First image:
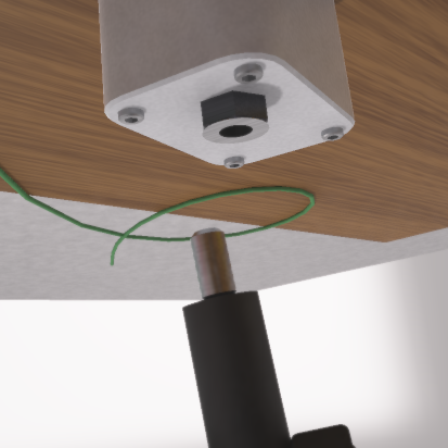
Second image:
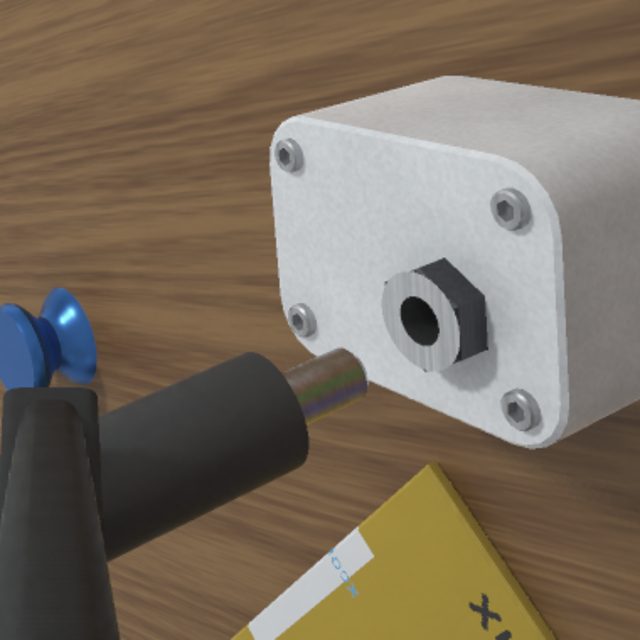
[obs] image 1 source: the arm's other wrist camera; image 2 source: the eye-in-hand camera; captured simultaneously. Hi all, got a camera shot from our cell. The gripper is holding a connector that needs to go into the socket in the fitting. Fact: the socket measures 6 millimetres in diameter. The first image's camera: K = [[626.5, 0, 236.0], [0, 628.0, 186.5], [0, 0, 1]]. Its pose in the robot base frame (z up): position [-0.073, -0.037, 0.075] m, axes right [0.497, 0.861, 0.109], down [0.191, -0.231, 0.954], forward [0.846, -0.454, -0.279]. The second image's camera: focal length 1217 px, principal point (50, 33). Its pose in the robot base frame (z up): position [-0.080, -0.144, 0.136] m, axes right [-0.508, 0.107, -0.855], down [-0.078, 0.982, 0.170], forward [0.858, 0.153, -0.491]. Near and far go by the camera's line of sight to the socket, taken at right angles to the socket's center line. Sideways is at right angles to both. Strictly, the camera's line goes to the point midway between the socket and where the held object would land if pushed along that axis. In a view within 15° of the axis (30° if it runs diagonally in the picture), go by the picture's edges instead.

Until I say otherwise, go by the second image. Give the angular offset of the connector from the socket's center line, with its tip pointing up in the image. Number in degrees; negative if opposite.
2

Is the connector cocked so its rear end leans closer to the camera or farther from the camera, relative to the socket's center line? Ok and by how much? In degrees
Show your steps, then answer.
Tip at (355, 370)
30 mm back along its center line: (106, 485)
If it were straight, that would be at (114, 470)
The difference has a component of 14.3 px farther from the camera
At about 4.81 px/mm, that's 14.3 / 4.81 = 3.0 mm
Its rear end leans asin(3.0 / 30) = 6° that way, so its tip points closer to the camera
Final answer: 6° farther

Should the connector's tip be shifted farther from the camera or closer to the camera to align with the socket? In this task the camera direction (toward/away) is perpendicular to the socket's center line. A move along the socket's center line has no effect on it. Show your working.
The second image: tip at (355, 370), socket at (419, 321)
The first image: tip at (206, 231), socket at (235, 131)
Let g be the gap along the axis, d the offset away from the second image's camera, and s the offset downward in the second image
s ≈ 2.2 mm
In the second image it looks 8.1 mm out along the axis: 0.75 g + 0.66 d - 0.01 s = 8.1
In the first image it looks -6.5 mm across the axis (right is positive): 0.86 d + 0.51 s = -6.5
Solving: g = 18.6 mm, d = -8.9 mm
Final answer: farther
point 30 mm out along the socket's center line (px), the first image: (255, 302)
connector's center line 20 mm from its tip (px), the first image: (232, 359)
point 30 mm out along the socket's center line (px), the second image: (218, 402)
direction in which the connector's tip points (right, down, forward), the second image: [0.88, -0.24, 0.42]
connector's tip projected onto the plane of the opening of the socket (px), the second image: (477, 319)
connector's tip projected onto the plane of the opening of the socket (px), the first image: (195, 121)
